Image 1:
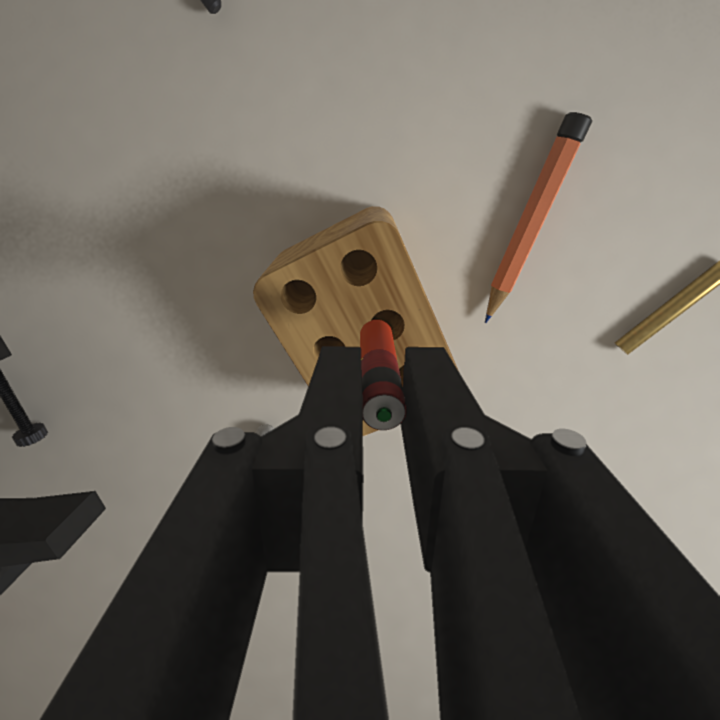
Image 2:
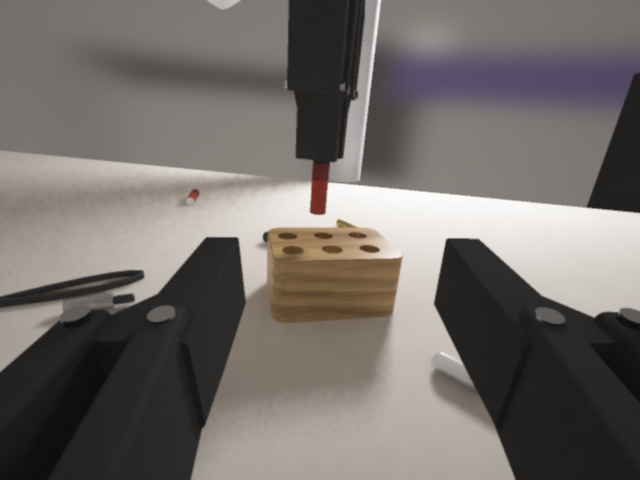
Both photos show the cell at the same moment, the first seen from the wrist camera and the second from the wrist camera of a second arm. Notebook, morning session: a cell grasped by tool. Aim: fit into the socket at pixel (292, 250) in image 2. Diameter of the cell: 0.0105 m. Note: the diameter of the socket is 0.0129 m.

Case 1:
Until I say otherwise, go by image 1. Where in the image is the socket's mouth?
[298, 297]

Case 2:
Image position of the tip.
[375, 334]

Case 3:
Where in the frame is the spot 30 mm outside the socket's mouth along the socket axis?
[283, 330]

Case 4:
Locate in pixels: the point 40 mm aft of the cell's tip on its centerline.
[382, 403]

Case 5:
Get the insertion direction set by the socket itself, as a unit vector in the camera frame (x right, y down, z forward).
[0.02, -0.44, 0.90]

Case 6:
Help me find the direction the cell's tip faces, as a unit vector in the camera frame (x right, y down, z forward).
[0.00, -0.44, 0.90]

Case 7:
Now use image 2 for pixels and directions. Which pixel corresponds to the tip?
[317, 213]

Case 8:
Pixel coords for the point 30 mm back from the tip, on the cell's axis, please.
[321, 165]

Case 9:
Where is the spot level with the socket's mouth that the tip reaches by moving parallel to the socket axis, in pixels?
[315, 237]

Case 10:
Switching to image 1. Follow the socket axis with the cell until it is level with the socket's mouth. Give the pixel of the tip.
[374, 315]

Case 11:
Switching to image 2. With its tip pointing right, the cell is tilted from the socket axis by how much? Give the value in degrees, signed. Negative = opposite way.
0

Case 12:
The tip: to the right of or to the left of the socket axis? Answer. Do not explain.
right

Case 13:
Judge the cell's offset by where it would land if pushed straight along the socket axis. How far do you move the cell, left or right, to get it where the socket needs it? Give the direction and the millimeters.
13.7 mm left

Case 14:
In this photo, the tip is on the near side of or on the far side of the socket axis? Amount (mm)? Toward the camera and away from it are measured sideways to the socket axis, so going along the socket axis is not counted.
far side, 24.6 mm

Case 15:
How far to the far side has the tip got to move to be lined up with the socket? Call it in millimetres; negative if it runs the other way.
-24.6

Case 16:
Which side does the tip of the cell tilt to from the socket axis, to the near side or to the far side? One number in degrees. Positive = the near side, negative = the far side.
1

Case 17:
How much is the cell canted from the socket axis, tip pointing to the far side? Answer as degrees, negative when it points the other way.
-1
